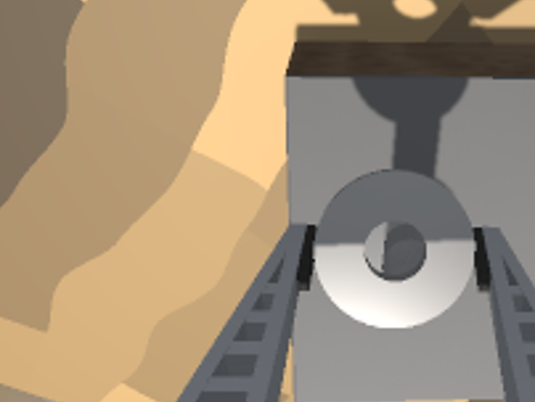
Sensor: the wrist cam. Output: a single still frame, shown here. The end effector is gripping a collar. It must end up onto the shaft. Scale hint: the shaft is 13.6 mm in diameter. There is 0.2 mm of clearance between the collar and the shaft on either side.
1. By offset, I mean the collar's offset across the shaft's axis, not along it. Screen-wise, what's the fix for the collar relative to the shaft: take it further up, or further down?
Take it further down on the screen.
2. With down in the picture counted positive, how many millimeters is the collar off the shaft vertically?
-5.9 mm
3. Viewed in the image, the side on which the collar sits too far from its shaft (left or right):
Left
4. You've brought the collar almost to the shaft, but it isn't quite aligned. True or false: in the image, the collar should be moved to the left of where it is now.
False
